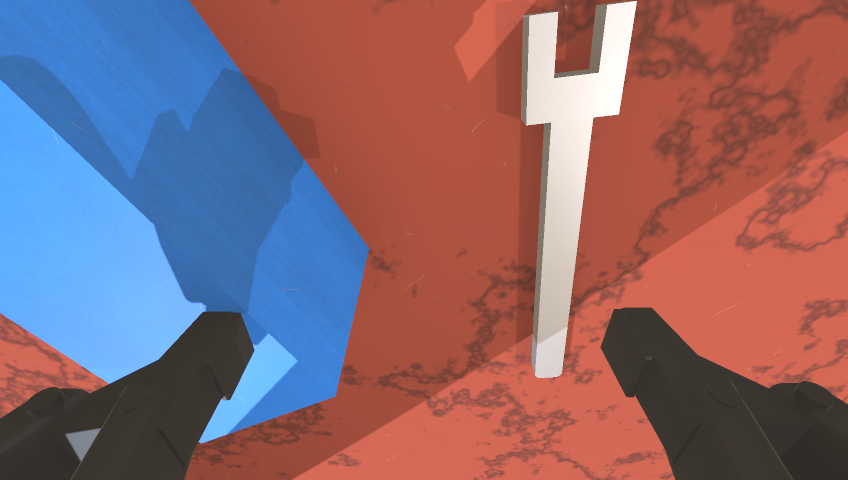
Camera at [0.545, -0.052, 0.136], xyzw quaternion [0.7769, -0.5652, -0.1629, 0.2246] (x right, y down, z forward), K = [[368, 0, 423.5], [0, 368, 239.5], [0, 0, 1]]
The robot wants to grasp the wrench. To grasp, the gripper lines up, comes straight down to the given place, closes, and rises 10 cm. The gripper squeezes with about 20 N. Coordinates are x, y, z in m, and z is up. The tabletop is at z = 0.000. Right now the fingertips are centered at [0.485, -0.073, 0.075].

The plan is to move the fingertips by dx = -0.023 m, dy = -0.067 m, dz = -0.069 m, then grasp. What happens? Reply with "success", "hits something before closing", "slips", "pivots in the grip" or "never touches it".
success

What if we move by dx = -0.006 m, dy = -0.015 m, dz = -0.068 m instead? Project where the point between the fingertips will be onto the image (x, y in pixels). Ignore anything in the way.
[455, 222]

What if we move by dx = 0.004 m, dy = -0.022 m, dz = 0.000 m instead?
[521, 337]

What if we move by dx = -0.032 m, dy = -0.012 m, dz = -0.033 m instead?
[429, 329]

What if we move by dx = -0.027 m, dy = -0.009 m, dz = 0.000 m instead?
[428, 403]

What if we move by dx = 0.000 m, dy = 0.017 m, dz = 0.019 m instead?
[342, 384]

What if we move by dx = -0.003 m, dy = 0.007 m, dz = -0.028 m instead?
[401, 263]

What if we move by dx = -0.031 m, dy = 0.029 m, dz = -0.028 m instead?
[312, 310]

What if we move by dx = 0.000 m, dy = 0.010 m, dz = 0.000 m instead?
[387, 320]
